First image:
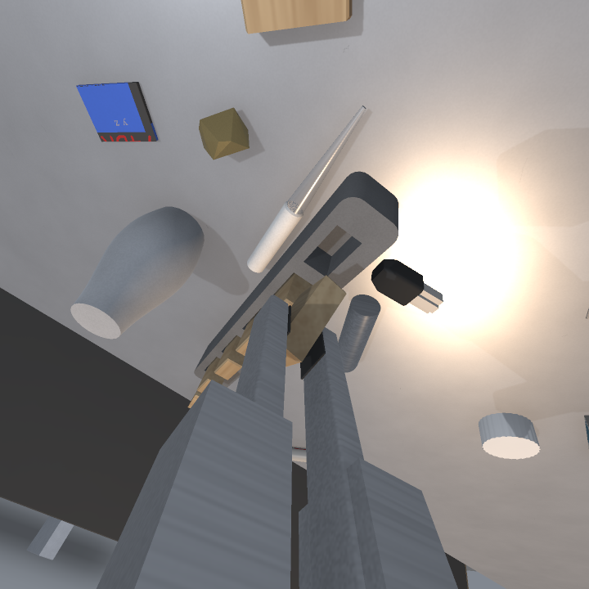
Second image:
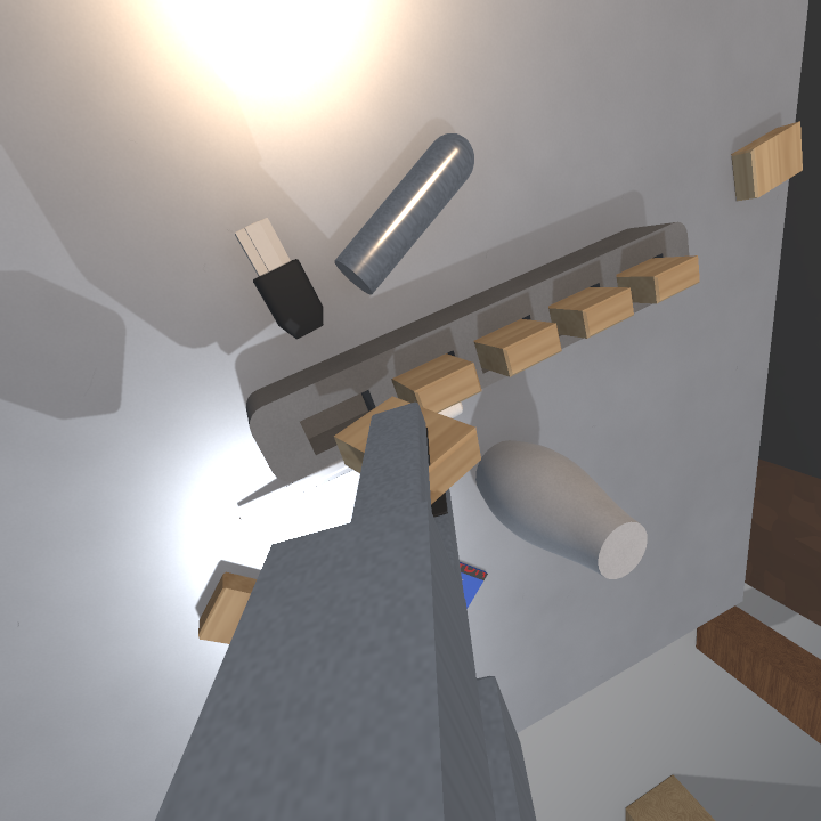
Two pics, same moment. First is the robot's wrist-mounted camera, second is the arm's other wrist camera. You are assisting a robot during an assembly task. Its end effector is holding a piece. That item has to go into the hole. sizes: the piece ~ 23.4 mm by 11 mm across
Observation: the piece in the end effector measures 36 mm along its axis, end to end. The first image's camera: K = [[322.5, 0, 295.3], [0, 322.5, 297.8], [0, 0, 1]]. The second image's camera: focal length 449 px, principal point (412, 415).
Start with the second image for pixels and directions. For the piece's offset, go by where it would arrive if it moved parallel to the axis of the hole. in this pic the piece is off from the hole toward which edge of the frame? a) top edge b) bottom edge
a
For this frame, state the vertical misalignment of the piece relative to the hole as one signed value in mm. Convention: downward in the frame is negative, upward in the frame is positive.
+4 mm
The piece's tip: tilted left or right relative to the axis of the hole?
left
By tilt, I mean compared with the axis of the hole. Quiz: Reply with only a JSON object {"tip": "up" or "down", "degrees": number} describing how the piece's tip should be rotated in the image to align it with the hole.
{"tip": "down", "degrees": 4}
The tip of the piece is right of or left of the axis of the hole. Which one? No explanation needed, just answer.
right
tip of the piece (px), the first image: (323, 292)
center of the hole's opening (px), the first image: (331, 253)
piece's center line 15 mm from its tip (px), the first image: (304, 318)
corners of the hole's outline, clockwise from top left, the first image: (337, 225), (362, 243), (326, 277), (303, 261)
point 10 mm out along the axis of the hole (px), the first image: (327, 266)
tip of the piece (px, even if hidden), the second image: (367, 428)
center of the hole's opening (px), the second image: (342, 422)
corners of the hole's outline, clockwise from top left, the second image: (299, 421), (368, 389), (382, 423), (315, 455)
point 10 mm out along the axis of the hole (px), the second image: (349, 430)
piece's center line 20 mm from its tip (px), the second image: (411, 449)
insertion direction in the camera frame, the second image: [-0.38, -0.26, 0.89]
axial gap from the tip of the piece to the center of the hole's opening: 22 mm
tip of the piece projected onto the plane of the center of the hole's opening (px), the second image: (349, 410)
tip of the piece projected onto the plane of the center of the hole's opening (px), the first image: (331, 261)
